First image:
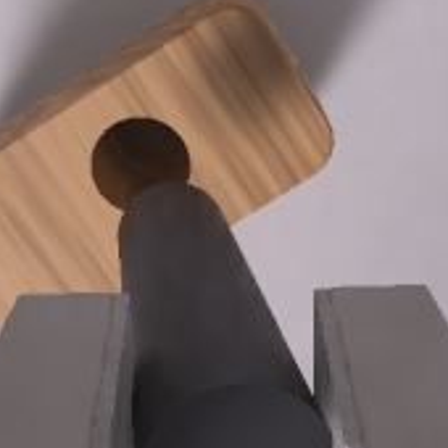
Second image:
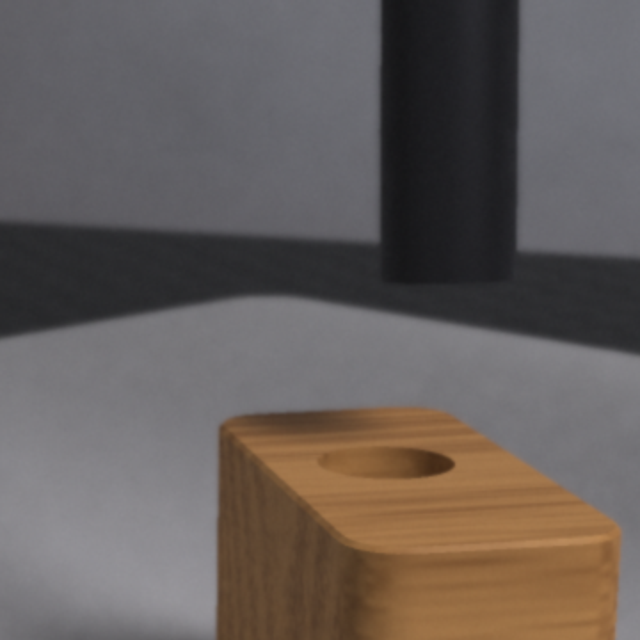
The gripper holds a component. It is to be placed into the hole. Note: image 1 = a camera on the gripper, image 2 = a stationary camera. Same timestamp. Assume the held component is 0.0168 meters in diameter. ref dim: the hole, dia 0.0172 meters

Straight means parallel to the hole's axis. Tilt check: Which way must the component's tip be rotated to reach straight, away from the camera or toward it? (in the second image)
The tip must be rotated 6° away from the camera.

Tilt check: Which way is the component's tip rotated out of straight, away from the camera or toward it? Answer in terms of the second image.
The tip is rotated 6° toward the camera.

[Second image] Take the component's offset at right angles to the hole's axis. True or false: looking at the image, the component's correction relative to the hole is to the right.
False

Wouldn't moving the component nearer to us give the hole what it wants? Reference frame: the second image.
Yes

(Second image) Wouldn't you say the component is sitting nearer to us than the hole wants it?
No

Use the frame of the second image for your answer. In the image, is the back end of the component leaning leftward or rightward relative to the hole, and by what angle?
Leftward, 2°

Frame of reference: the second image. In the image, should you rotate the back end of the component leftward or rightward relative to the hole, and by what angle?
Rightward, 2°
